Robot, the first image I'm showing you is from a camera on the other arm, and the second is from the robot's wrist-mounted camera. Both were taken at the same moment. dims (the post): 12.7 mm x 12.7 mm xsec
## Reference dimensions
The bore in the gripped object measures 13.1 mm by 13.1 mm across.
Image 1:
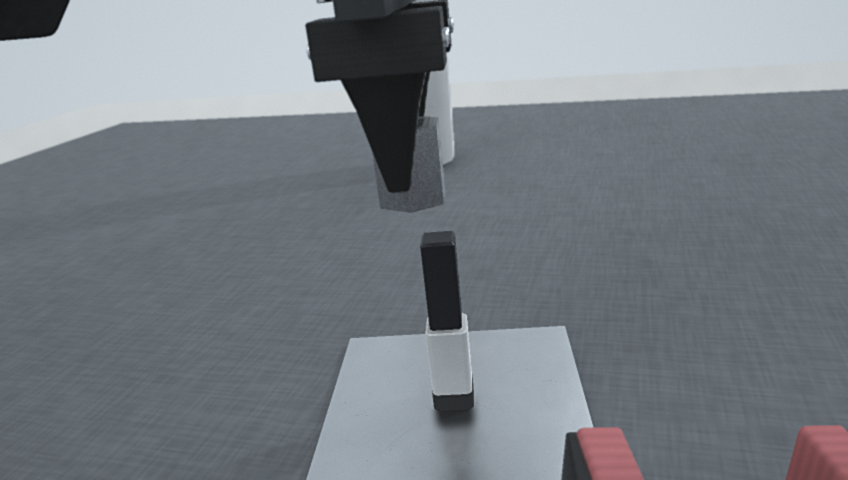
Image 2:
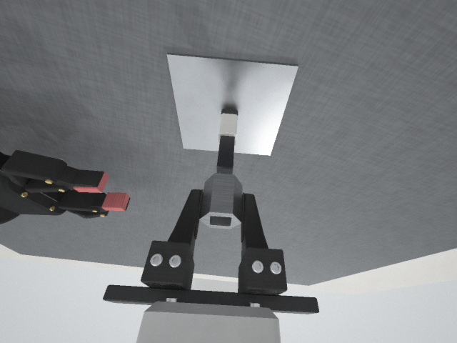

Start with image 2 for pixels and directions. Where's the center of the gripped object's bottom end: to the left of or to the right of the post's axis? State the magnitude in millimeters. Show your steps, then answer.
Leading end at [223, 183], post at [224, 172]
Gap along the axis ≈ 15.0 mm
Pushed straight on, it lands at [225, 166]
Its miss has a component of 0.1 px to the right
Scale that way ≈ 1.3 px/mm
Offset = 0.1 / 1.3 = 0.1 mm
=> right, 0.1 mm

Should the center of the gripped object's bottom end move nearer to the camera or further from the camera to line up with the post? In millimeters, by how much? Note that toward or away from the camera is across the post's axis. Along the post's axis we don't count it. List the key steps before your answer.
Image 2: leading end at [223, 183], post at [224, 172]
Image 1: leading end at [413, 200], post at [437, 237]
Let g be the gap along the axis, d the offset away from image 2's camera, and s the offset to the right in image 2
s ≈ 0.0 mm
In image 2 it looks 7.4 mm out along the axis: 0.79 g + 0.61 d = 7.4
In image 1 it looks -7.4 mm across the axis (right is positive): 1.0 d + 0.09 s = -7.4
Solving: g = 15.1 mm, d = -7.4 mm
=> further, 7.4 mm

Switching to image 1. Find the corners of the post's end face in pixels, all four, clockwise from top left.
[424, 232], [452, 230], [451, 241], [422, 243]

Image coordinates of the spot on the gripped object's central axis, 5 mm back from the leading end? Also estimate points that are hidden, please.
[412, 187]

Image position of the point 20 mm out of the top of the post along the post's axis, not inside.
[432, 186]

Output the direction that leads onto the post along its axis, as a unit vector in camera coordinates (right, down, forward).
[0.10, 0.92, 0.38]

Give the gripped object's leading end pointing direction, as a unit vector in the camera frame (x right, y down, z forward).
[0.10, 0.92, 0.38]

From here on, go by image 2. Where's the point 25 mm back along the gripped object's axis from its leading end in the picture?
[220, 216]

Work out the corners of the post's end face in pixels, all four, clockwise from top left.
[217, 168], [231, 169], [230, 177], [217, 176]

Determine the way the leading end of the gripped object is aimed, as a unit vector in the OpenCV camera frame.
[0.04, -0.78, 0.63]

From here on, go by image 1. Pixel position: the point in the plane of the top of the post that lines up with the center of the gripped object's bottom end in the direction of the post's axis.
[417, 238]
